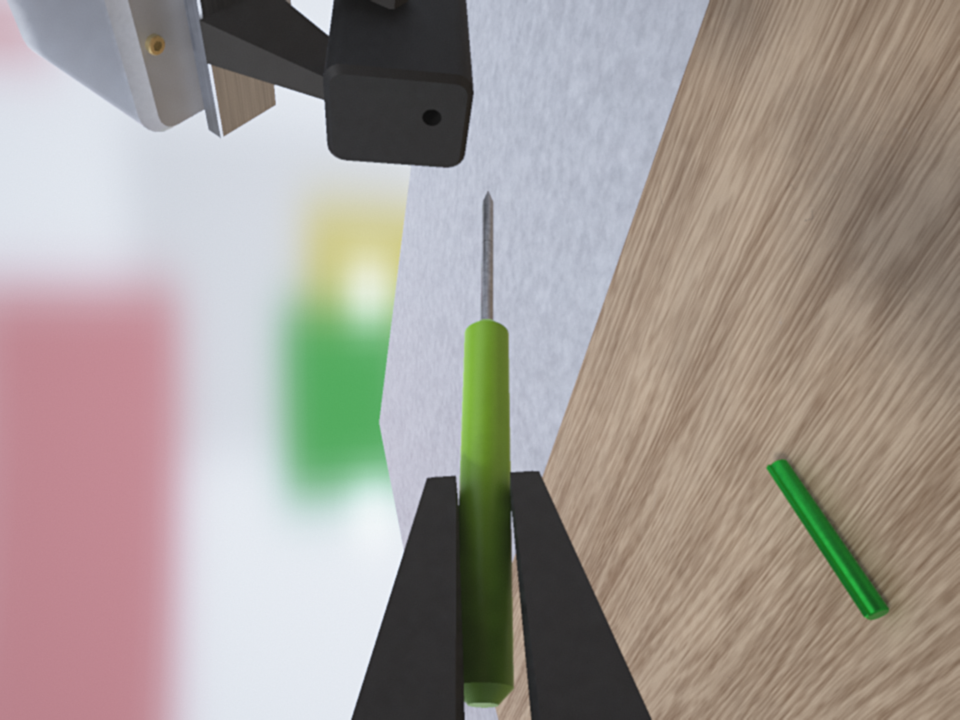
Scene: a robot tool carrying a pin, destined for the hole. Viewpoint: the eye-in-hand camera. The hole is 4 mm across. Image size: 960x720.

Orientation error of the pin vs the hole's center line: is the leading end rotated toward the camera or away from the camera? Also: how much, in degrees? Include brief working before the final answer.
Leading end at (488, 191)
50 mm back along its center line: (486, 392)
If it were straight, that would be at (506, 395)
The difference has a component of 3.9 px toward the camera
At about 3.1 px/mm, that's 3.9 / 3.1 = 1.3 mm
Its back end leans asin(1.3 / 50) = 1° that way, so its leading end points away from the camera
Final answer: 1° away
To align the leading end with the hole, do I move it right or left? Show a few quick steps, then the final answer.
Leading end at (488, 191), hole at (431, 117)
Gap along the axis ≈ 11.7 mm
Pushed straight in, it lands at (484, 155)
Its miss has a component of 50.7 px right
Scale that way ≈ 4.7 px/mm
Offset = 50.7 / 4.7 = 10.8 mm
Final answer: Left
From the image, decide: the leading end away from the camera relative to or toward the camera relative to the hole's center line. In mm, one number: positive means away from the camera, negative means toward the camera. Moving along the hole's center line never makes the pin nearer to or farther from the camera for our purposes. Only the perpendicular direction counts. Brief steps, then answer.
Leading end at (488, 191), hole at (431, 117)
Gap along the axis ≈ 11.7 mm
Pushed straight in, it lands at (484, 155)
Its miss has a component of 40.0 px away from the camera
Scale that way ≈ 3.93 px/mm
Offset = 40.0 / 3.93 = 10.2 mm
Final answer: 10.2
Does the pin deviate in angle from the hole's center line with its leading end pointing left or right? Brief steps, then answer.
Leading end at (488, 191)
50 mm back along its center line: (486, 392)
If it were straight, that would be at (506, 395)
The difference has a component of 20.0 px left
At about 5.99 px/mm, that's 20.0 / 5.99 = 3.3 mm
Its back end leans asin(3.3 / 50) = 4° that way, so its leading end points right
Final answer: Right
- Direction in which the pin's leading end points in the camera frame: [0.01, -0.81, 0.58]
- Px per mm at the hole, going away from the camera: 4.2
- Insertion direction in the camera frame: [-0.05, -0.83, 0.56]
